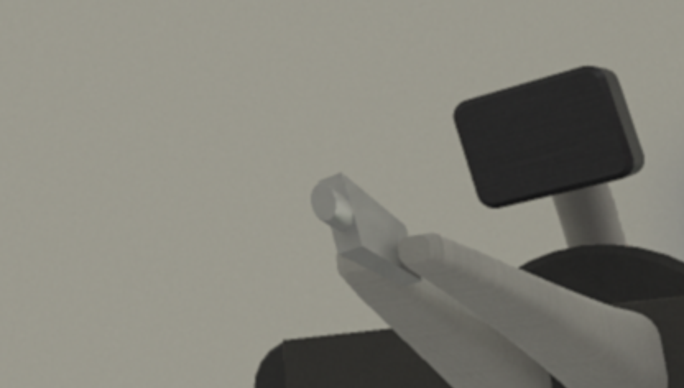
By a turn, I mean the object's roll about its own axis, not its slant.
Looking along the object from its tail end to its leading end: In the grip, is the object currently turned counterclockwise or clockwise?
clockwise
